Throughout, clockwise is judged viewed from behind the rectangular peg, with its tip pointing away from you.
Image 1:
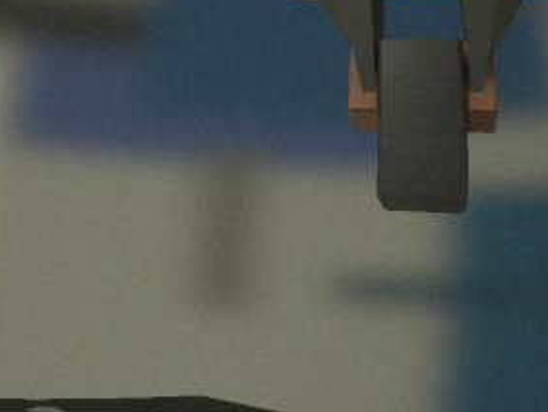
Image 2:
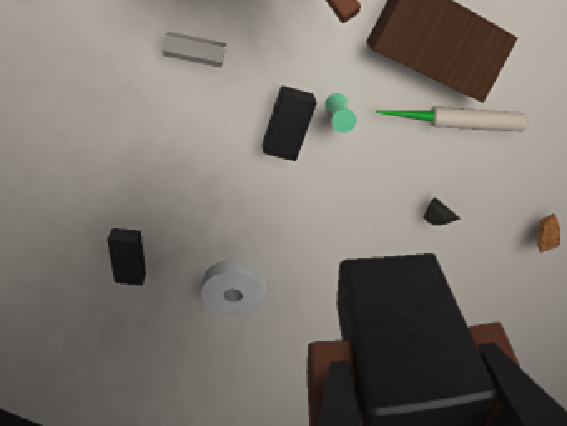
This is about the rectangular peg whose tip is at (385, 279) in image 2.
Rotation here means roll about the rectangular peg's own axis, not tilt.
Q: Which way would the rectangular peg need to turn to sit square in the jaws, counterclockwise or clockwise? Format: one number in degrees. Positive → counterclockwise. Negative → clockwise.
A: 0
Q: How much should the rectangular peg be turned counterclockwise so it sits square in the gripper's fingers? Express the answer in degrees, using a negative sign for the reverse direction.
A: 0
